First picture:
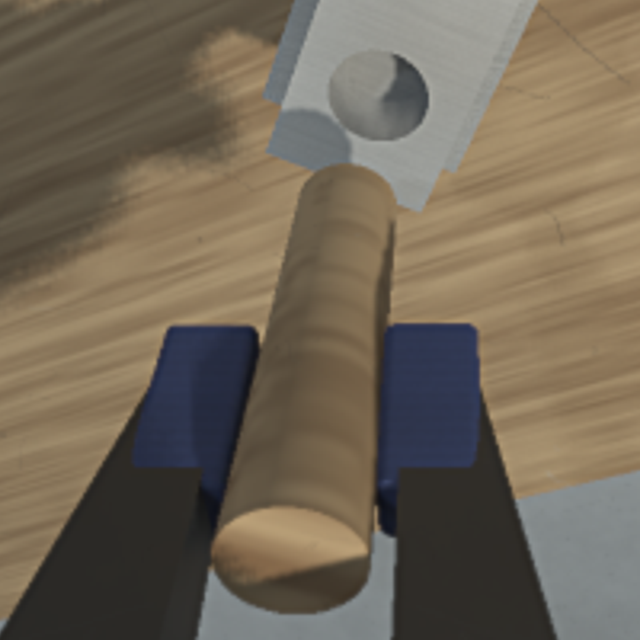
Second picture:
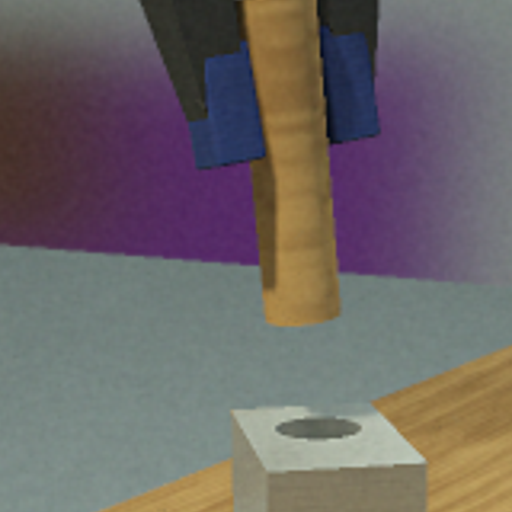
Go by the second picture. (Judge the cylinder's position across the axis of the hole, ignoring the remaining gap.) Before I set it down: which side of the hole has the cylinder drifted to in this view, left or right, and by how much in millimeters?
Left, 2.8 millimeters

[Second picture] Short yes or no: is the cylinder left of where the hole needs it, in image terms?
Yes

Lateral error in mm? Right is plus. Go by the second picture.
-2.8 mm

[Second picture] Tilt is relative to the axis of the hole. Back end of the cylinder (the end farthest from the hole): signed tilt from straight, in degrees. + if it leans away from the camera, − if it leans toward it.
-3°

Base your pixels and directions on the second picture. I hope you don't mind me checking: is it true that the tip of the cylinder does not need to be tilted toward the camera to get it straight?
No

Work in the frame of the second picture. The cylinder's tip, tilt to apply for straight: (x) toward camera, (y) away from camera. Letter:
x

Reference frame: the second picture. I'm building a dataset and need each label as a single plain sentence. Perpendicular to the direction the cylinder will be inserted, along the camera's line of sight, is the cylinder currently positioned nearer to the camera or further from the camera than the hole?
It is positioned further from the camera.

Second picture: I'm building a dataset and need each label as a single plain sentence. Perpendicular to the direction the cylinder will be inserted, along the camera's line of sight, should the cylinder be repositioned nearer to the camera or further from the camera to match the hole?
It should be repositioned nearer to the camera.

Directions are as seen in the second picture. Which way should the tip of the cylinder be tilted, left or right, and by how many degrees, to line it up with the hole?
Left, 5 degrees

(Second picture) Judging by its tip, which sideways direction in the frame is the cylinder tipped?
Right
